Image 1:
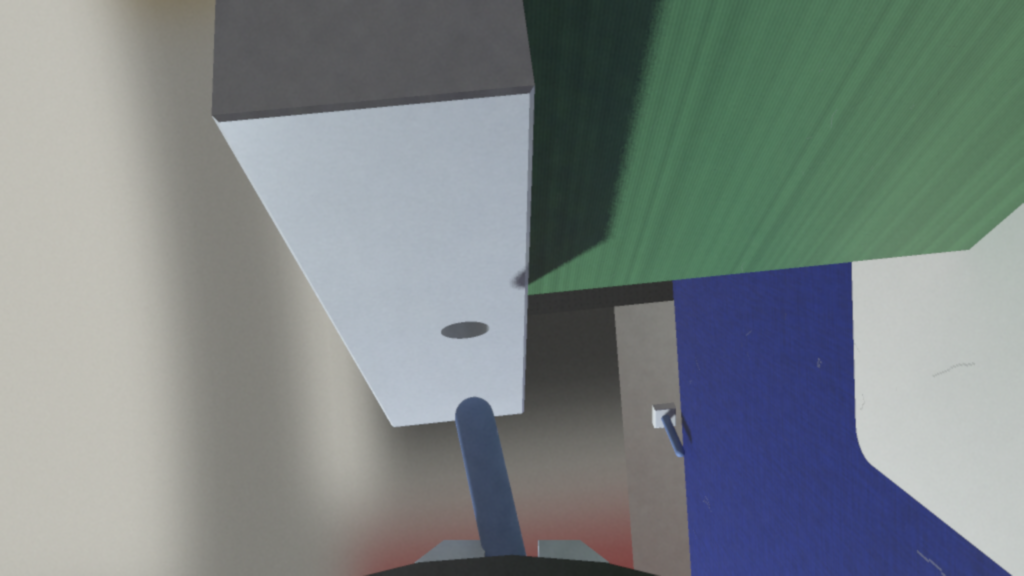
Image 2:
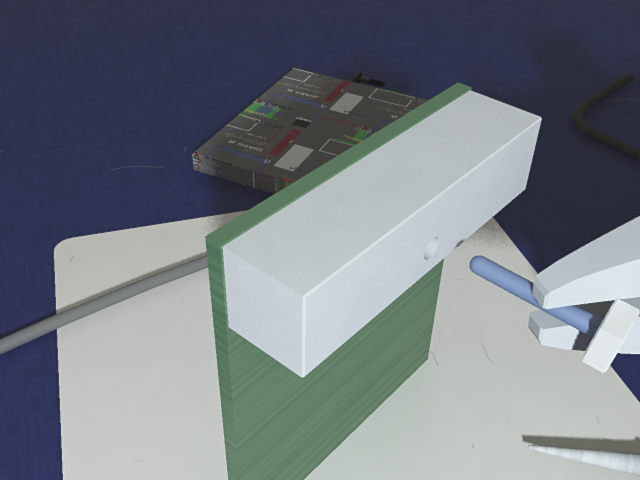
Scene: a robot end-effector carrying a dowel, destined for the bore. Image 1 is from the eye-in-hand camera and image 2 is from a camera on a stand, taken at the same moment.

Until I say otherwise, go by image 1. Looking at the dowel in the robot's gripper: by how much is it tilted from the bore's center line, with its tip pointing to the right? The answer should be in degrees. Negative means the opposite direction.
-7

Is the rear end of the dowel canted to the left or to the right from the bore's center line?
Right

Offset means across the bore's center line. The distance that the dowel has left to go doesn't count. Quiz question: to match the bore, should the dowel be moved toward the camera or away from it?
Away from it

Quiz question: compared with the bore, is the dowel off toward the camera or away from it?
Toward it

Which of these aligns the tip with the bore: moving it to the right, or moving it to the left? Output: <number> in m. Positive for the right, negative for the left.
0.000

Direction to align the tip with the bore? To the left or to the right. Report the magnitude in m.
0.000 m

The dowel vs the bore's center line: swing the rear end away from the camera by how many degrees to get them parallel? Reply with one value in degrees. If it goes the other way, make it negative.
+6

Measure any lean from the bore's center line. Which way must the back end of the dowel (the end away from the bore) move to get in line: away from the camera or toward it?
Away from the camera
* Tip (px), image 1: [470, 398]
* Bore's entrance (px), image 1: [465, 330]
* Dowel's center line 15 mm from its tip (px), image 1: [493, 502]
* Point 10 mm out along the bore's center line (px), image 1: [471, 395]
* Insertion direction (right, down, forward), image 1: [-0.11, -0.92, 0.38]
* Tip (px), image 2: [470, 260]
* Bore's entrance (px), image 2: [431, 248]
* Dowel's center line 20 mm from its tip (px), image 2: [536, 295]
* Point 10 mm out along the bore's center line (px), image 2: [461, 263]
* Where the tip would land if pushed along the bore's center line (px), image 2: [437, 243]
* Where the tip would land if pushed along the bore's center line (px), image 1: [463, 323]

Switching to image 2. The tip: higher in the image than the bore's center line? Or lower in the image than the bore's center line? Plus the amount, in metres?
0.002 m higher

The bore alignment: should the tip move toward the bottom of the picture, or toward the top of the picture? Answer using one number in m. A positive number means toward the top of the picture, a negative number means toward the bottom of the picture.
-0.002
